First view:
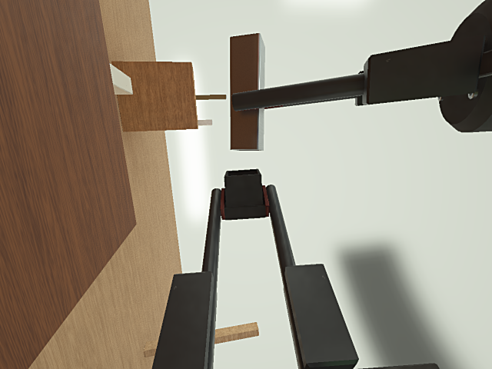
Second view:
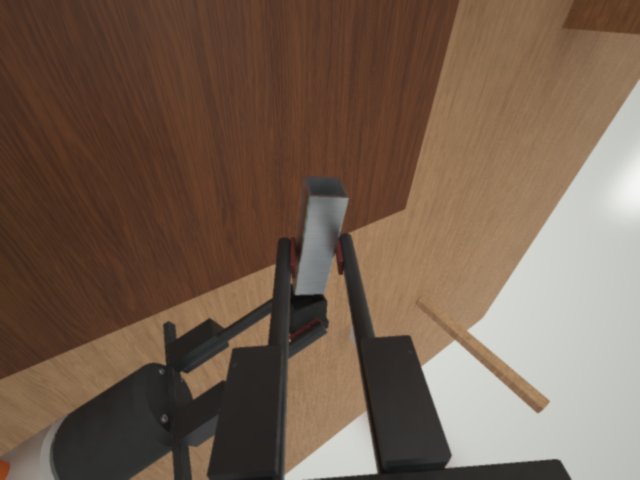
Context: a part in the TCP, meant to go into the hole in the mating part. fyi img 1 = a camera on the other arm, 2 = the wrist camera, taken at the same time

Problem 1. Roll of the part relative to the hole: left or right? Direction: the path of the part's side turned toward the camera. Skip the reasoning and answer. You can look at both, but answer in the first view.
Left
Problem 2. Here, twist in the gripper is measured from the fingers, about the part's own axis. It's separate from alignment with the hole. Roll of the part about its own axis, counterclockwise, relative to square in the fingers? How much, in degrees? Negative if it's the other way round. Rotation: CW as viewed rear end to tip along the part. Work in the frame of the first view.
6
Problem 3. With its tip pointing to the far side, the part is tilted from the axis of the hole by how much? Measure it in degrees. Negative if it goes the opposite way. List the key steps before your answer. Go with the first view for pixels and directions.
If it were straight, the part would be seen about 86° from end-on
It's seen about 92° from end-on
Its rear end leans 92 - 86 = 6° to the far side, so its tip points to the near side
Answer: -6
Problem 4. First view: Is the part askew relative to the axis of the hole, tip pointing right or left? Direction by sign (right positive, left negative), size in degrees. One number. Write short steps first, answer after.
Tip at (247, 150)
50 mm back along its center line: (248, 75)
If it were straight, that would be at (242, 73)
The difference has a component of 5.2 px right
At about 1.5 px/mm, that's 5.2 / 1.5 = 3.5 mm
Its rear end leans asin(3.5 / 50) = 4° that way, so its tip points left
Answer: -4
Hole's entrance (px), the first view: (242, 172)
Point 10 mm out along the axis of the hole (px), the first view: (241, 158)
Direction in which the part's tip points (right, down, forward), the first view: [-0.01, 0.99, 0.12]
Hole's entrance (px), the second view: (303, 293)
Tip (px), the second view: (307, 282)
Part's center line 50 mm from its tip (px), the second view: (319, 220)
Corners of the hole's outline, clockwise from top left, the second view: (283, 287), (311, 278), (324, 299), (294, 310)
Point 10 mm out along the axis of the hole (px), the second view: (303, 283)
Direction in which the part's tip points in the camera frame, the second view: [-0.15, 0.76, 0.63]
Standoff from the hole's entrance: 15.5 mm
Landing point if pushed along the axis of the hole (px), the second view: (307, 297)
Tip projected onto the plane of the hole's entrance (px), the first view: (248, 171)
